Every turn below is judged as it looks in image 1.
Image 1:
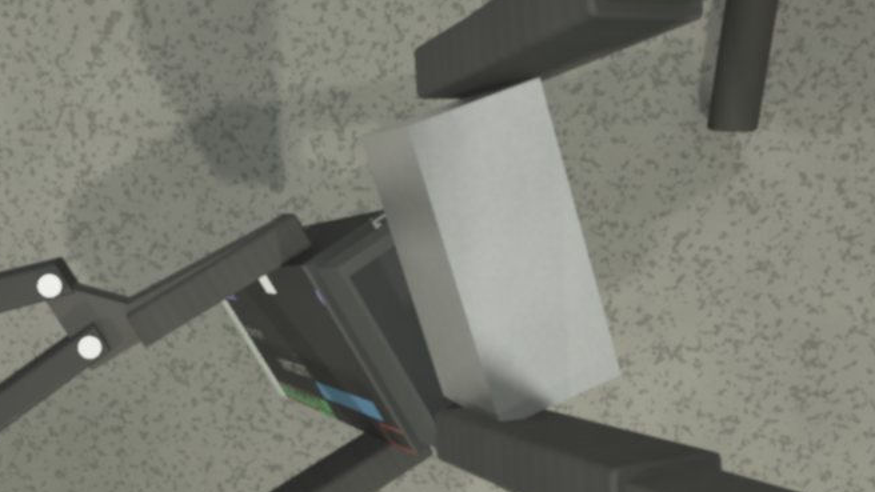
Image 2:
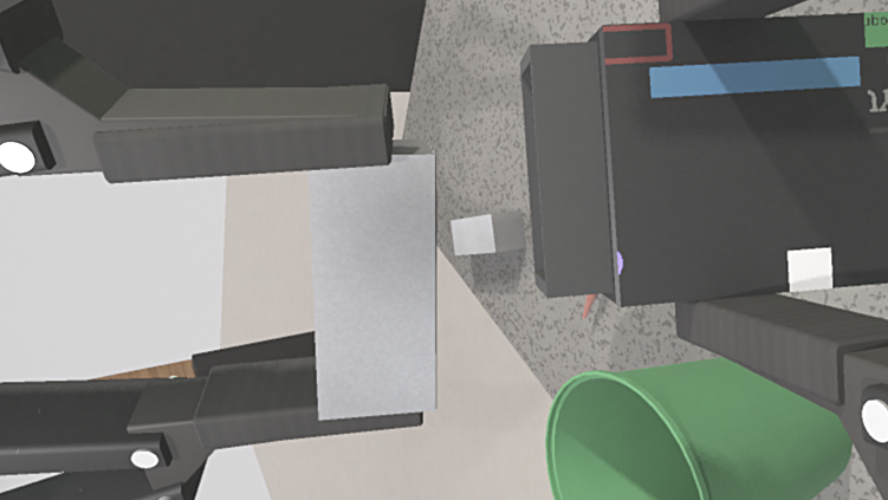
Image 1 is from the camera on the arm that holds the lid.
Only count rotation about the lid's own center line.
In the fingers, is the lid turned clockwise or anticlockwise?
anticlockwise

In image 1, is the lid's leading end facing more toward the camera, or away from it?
away
